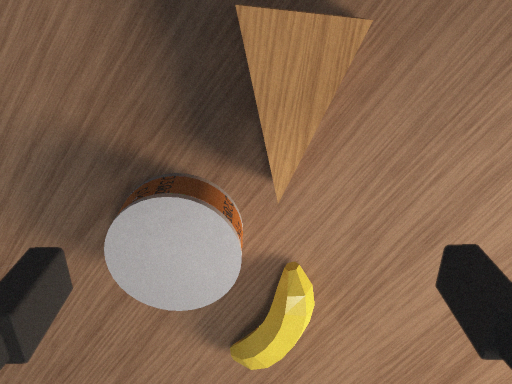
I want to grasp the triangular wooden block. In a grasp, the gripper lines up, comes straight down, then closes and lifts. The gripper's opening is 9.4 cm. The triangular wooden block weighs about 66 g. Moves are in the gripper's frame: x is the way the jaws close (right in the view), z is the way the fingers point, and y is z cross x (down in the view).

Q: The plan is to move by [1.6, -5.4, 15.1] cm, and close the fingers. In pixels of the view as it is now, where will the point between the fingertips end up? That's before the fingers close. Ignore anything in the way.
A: [283, 13]

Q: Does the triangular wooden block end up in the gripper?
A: Yes

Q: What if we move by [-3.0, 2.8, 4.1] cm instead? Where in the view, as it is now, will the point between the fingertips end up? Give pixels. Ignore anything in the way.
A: [175, 263]

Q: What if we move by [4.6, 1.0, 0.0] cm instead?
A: [426, 296]

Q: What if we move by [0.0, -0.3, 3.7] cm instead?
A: [254, 191]

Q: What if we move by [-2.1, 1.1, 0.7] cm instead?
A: [178, 283]
